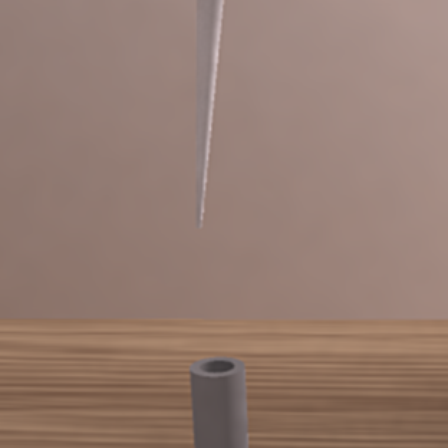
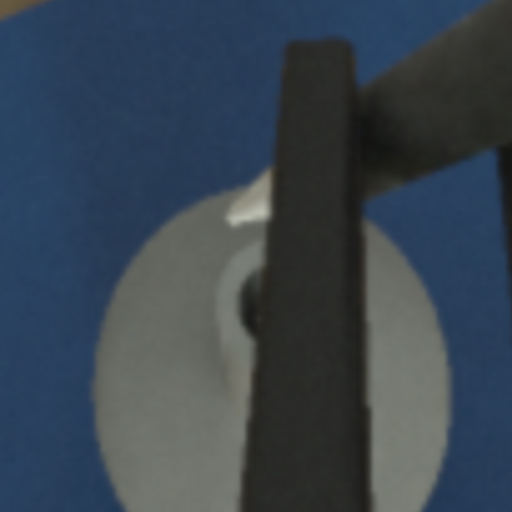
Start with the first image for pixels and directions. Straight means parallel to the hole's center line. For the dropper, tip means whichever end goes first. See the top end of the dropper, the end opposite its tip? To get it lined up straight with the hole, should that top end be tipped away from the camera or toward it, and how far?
Toward the camera, 9.3 degrees.

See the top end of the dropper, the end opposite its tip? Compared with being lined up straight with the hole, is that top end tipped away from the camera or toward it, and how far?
Away from the camera, 9.3 degrees.

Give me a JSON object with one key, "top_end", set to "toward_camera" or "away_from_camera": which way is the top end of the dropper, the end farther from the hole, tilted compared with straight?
{"top_end": "away_from_camera"}

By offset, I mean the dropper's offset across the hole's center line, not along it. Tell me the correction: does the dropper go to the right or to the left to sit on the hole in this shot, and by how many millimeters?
To the right, 2.6 millimeters

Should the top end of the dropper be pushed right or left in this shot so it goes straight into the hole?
Left.

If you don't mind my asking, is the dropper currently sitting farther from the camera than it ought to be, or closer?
closer

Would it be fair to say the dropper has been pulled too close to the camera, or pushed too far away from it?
pulled

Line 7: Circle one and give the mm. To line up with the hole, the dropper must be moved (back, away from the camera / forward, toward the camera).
Back, away from the camera, 4.2 mm
